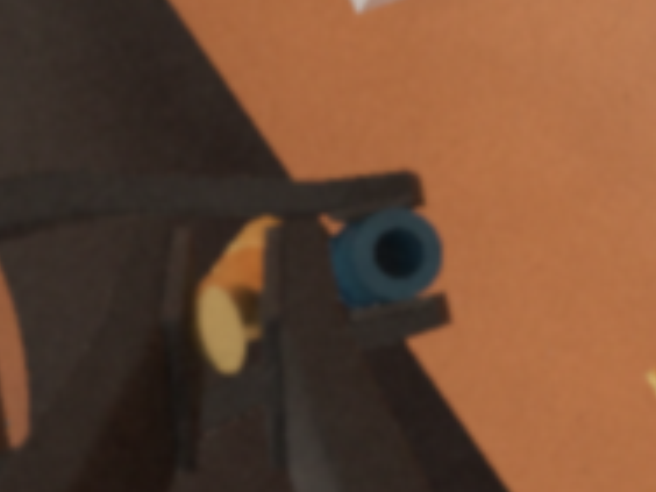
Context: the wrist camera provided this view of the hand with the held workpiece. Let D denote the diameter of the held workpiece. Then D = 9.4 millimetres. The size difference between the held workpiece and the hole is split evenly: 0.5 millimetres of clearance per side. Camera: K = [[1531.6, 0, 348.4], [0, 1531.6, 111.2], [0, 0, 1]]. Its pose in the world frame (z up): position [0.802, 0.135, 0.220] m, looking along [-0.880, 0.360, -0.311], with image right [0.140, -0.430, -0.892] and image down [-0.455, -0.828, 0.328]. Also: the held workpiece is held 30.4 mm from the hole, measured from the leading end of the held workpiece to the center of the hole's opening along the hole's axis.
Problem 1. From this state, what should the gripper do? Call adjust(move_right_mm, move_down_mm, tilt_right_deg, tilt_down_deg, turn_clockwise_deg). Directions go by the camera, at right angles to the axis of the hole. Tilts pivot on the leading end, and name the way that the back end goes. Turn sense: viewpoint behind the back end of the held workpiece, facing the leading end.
adjust(29.0, -0.9, 8, -9, 0)

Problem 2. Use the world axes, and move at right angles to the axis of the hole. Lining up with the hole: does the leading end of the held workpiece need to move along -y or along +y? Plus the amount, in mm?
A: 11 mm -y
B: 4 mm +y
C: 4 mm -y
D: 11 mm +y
A

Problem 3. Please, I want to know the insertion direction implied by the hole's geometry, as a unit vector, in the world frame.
[-0.95, 0.28, -0.12]

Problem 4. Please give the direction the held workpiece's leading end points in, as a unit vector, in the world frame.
[-0.88, 0.36, -0.30]
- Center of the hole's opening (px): (398, 253)
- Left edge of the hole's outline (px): (373, 253)
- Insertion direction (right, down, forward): [-0.15, 0.16, 0.98]
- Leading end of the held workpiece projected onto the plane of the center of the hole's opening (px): (251, 256)
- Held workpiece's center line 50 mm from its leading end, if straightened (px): (301, 219)
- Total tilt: 12 degrees
